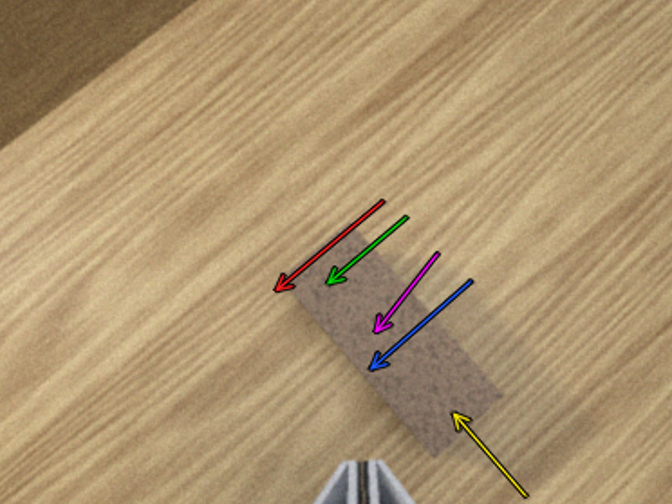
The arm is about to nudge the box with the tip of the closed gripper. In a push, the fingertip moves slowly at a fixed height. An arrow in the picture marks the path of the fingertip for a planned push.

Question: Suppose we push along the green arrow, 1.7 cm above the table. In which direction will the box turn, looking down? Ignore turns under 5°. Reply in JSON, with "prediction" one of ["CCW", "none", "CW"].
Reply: {"prediction": "CCW"}
